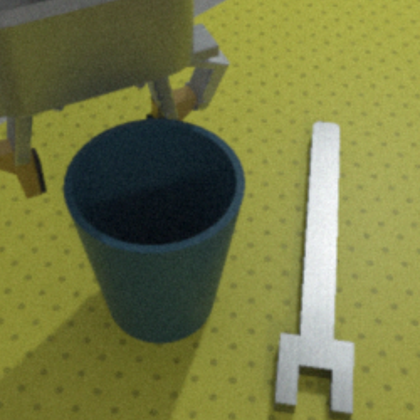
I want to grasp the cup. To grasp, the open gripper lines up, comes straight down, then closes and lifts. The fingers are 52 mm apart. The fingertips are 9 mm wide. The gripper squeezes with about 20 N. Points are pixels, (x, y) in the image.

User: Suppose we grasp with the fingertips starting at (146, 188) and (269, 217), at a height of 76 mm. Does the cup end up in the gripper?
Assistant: Yes
